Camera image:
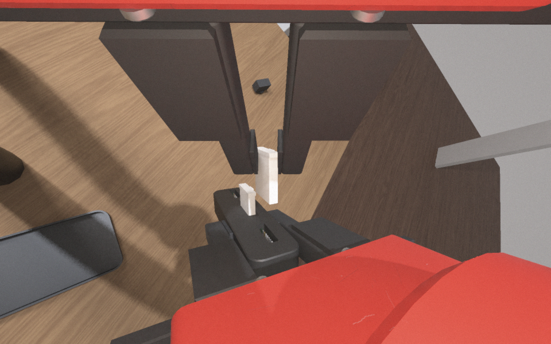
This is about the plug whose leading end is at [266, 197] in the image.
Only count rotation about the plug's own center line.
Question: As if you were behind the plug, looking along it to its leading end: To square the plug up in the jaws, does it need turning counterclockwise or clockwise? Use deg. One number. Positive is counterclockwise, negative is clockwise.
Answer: -25
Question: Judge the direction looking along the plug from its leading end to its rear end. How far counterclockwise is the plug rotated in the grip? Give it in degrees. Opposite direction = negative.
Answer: -25
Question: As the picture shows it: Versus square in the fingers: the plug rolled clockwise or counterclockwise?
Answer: Counterclockwise
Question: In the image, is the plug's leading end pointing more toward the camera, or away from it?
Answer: Away
